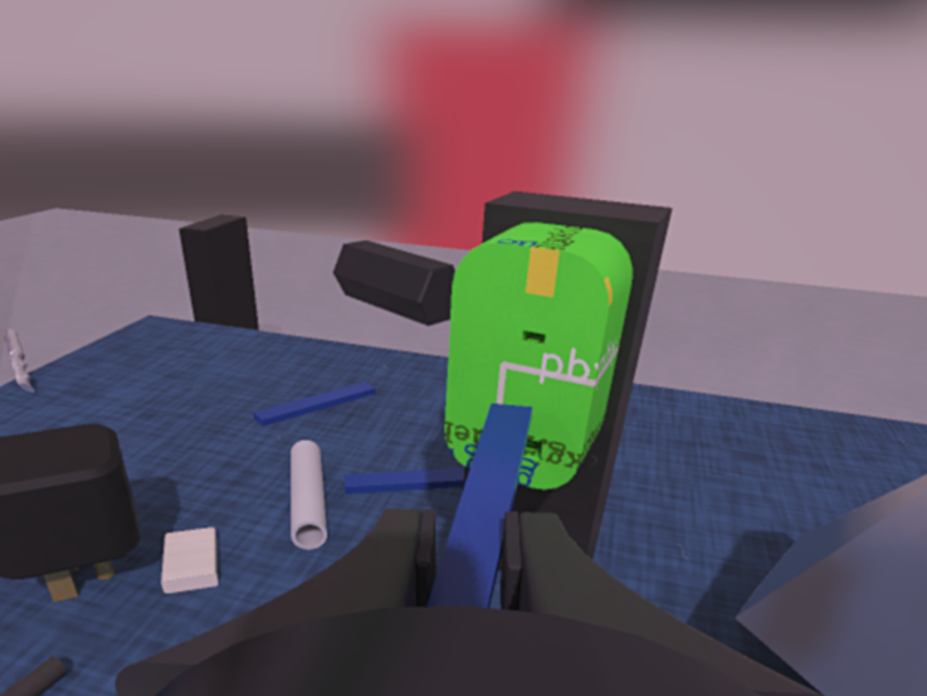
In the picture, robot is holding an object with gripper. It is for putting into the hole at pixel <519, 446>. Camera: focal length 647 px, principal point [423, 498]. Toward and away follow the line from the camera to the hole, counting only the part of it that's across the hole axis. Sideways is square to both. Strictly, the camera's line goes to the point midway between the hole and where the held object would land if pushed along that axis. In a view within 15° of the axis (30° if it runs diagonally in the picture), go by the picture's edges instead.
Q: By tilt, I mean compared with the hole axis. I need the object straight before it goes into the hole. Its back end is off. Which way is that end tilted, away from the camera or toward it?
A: Away from the camera.
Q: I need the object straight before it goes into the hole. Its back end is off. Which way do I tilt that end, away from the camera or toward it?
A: Toward the camera.
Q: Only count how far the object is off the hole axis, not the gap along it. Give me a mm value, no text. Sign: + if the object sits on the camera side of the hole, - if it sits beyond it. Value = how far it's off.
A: 11.0
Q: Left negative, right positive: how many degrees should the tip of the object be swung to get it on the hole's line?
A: 14°
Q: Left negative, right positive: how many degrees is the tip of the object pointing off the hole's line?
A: -14°
